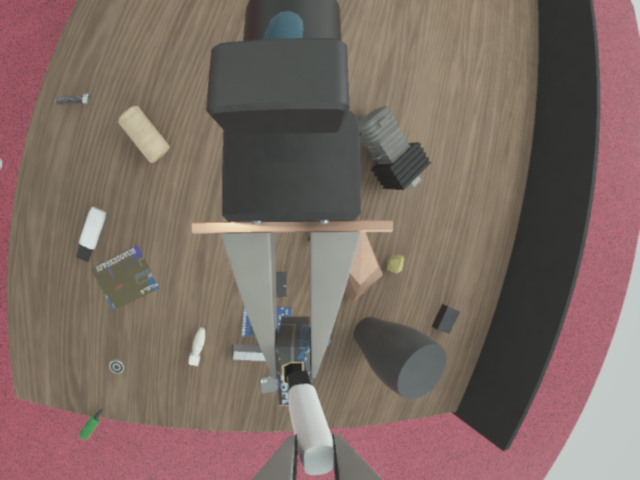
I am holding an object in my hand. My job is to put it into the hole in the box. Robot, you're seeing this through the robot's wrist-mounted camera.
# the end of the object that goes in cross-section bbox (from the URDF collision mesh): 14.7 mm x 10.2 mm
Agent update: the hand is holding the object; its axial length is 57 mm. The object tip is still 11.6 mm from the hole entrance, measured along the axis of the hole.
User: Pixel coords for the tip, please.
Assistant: (297, 382)
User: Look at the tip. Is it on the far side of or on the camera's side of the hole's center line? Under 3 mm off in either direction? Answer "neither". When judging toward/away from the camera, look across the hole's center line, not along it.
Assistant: neither
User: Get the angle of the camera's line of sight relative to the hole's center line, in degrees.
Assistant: 32
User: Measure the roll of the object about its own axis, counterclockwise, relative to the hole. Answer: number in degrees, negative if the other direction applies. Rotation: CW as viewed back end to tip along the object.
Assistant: 0
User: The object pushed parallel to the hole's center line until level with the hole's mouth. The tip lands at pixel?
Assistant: (297, 371)
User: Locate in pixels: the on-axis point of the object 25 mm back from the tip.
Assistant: (305, 411)
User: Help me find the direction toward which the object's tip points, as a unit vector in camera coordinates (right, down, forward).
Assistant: [-0.19, -0.17, 0.97]
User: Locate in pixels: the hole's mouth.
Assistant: (293, 374)
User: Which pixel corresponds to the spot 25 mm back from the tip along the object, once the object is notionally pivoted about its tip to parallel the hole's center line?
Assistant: (295, 411)
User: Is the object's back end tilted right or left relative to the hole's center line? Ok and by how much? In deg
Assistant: 10° right
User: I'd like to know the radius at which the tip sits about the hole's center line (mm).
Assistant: 3
